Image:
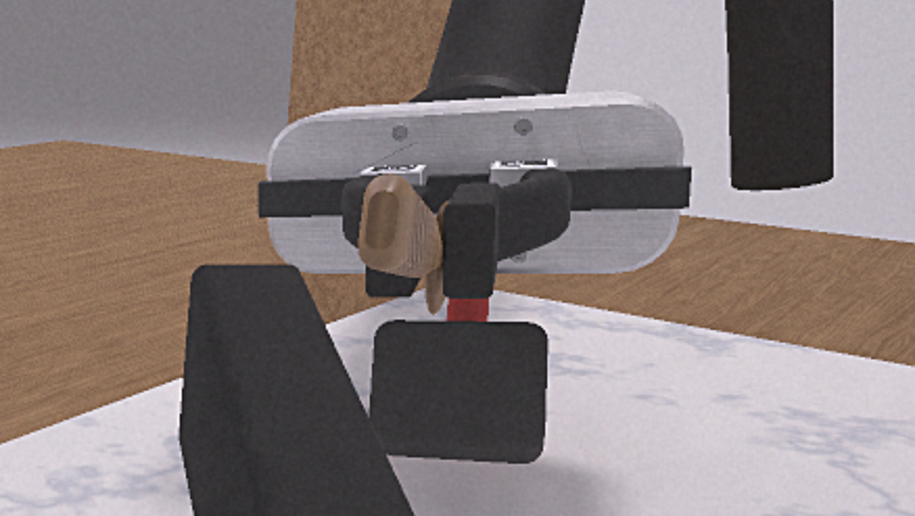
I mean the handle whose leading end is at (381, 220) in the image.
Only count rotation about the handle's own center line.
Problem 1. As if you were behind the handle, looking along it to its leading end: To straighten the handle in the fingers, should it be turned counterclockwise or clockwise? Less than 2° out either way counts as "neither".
clockwise
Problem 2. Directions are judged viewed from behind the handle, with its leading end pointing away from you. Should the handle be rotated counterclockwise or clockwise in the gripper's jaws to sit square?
clockwise
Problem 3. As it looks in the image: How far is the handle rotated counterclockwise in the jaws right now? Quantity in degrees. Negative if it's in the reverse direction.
-6
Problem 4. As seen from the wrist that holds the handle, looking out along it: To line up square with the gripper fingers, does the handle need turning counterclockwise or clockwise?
clockwise
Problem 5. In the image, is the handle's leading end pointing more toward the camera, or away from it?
toward
